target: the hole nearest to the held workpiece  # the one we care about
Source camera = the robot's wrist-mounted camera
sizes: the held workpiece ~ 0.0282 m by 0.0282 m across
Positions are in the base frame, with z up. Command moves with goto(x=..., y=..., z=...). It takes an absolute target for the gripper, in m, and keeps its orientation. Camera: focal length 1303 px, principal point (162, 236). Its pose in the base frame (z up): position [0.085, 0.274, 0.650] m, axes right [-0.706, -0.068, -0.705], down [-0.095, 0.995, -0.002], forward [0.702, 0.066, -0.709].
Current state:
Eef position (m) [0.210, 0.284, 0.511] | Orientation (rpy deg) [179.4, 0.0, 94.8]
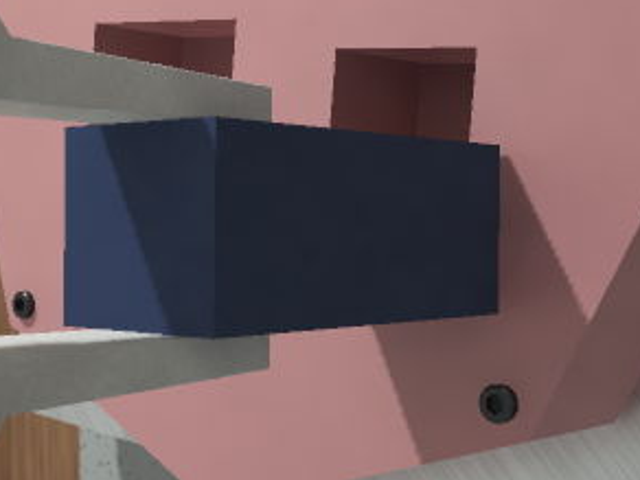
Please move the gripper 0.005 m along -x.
goto(x=0.205, y=0.284, z=0.511)
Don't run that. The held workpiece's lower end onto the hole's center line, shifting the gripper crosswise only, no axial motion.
goto(x=0.219, y=0.267, z=0.511)
